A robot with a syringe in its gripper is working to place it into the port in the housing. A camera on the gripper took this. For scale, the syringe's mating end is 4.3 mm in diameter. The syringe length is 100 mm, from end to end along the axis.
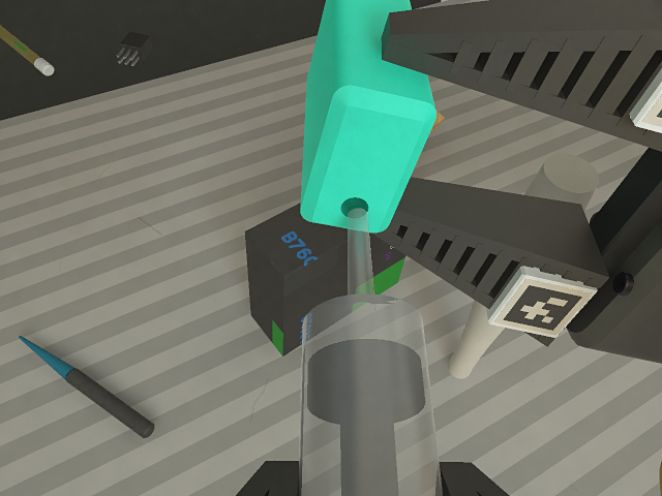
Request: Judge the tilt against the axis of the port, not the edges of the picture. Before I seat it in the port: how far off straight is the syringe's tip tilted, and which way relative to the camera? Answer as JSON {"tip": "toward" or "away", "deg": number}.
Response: {"tip": "toward", "deg": 7}
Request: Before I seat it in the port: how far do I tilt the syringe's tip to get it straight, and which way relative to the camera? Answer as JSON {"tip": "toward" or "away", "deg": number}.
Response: {"tip": "away", "deg": 7}
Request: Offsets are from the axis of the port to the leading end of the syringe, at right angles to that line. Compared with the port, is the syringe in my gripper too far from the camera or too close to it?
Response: It's too far from the camera.
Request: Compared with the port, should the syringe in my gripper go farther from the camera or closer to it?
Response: It should go closer to the camera.
